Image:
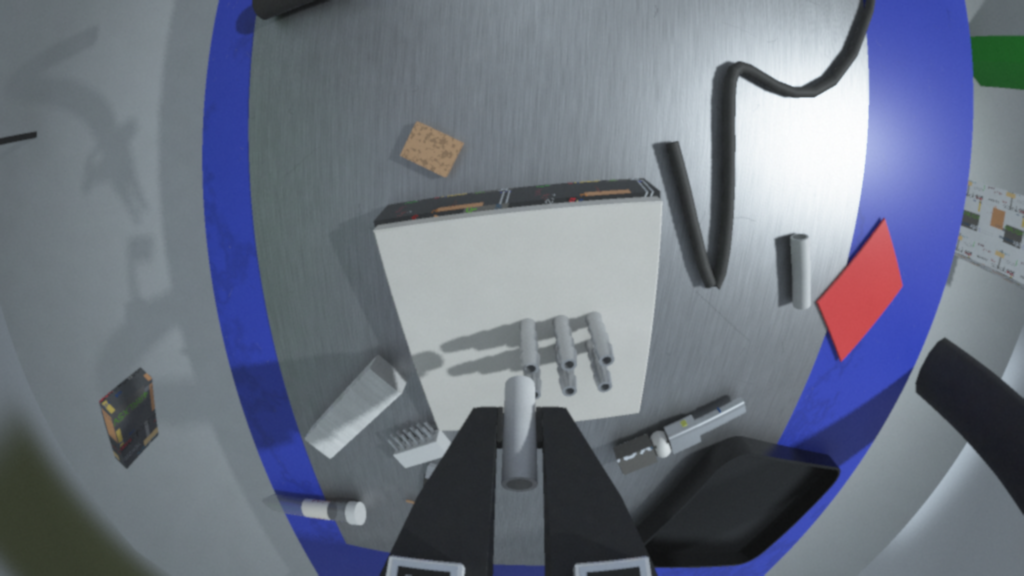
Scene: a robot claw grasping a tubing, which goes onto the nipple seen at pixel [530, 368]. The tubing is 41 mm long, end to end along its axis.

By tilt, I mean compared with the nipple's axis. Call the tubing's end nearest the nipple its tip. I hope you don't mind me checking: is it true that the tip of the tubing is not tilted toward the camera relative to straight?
No
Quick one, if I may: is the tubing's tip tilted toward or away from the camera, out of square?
Toward
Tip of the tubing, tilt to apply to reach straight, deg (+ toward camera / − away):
-5°
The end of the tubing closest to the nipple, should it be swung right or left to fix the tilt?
It should be swung left.
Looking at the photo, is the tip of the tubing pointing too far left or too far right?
It's pointing too far right.
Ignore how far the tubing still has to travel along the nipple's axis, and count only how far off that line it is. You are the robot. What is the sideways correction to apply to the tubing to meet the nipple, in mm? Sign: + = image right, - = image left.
+4.4 mm
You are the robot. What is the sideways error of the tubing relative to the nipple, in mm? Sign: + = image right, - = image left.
-4.4 mm
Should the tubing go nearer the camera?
Yes
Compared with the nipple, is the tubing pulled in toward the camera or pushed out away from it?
Pushed out
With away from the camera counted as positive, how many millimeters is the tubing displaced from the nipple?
5.6 mm
